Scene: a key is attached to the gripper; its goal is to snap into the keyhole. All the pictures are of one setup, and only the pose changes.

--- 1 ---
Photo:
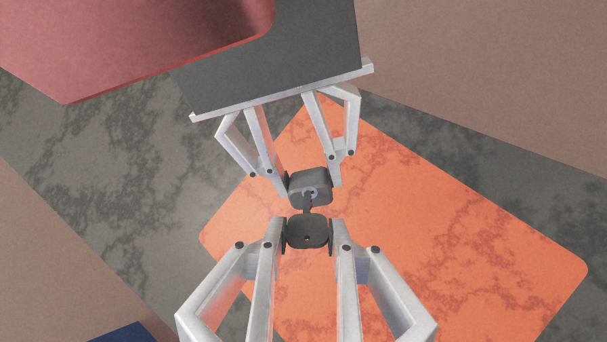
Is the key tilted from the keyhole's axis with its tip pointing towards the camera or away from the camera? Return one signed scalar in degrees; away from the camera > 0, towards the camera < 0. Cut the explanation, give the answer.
0
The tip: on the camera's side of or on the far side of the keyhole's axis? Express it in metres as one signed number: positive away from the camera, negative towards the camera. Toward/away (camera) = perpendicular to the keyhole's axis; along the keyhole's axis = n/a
-0.0031
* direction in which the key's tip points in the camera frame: [0.03, -0.56, 0.83]

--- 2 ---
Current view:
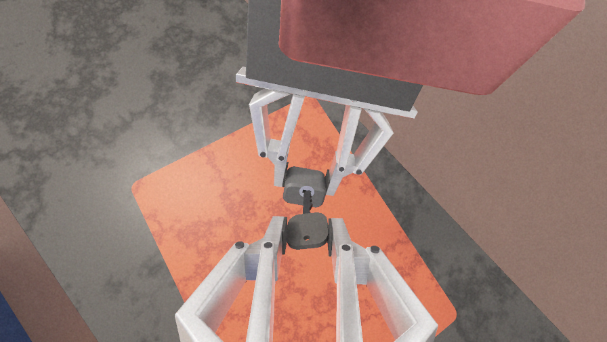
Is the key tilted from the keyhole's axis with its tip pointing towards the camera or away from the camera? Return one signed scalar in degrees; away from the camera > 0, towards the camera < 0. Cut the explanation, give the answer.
0
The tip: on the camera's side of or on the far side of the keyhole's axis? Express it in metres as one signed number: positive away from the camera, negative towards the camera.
-0.0084
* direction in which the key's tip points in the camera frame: [0.03, -0.56, 0.83]

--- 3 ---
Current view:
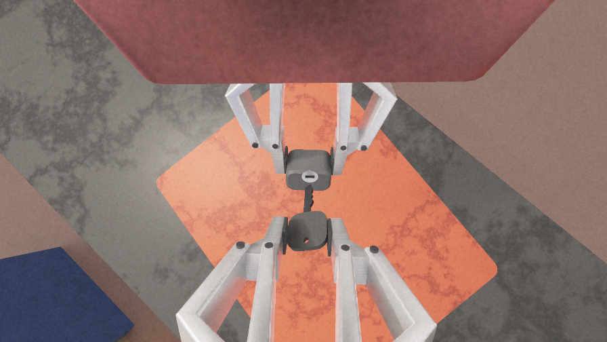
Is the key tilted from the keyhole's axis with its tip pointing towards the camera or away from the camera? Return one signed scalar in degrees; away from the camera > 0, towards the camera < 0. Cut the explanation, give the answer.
0
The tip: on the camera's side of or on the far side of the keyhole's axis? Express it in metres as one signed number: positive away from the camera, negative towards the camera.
+0.0042
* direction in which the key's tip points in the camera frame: [0.06, -0.69, 0.72]

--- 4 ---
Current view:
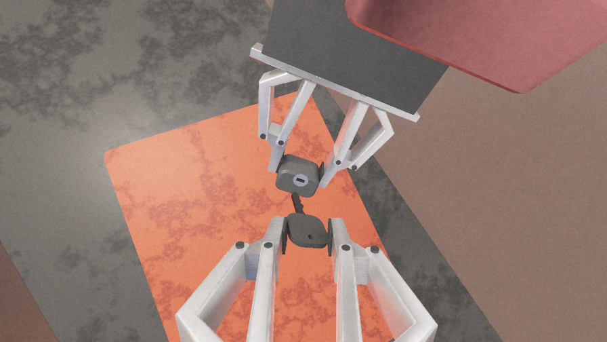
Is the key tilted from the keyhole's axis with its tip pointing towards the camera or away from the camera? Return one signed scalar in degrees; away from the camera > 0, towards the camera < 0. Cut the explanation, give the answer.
+3
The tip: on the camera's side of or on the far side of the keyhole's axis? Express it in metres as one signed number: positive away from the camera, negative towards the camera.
+0.0012
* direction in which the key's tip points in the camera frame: [-0.23, -0.53, 0.82]

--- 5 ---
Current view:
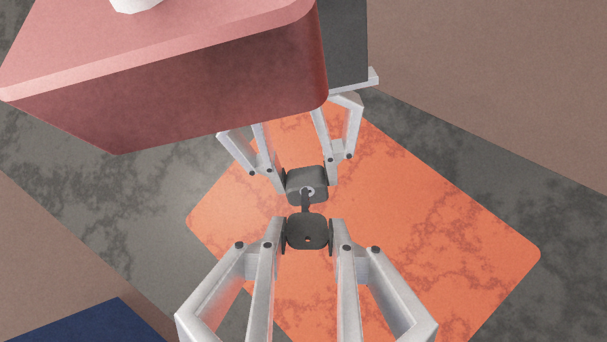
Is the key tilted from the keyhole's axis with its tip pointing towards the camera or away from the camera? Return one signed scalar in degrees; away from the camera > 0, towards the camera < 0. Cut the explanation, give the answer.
+1
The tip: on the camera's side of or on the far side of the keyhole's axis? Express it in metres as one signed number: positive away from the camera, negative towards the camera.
-0.0117
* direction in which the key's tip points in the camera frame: [-0.03, -0.63, 0.78]

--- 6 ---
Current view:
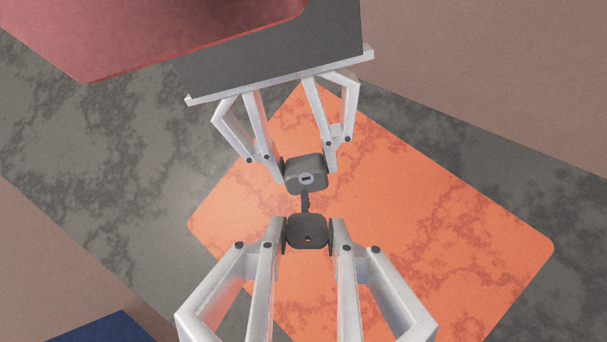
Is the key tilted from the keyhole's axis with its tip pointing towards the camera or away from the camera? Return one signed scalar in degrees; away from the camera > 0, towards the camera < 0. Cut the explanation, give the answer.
0
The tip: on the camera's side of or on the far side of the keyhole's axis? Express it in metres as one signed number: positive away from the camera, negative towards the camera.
+0.0025
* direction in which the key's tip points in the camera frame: [-0.03, -0.60, 0.80]
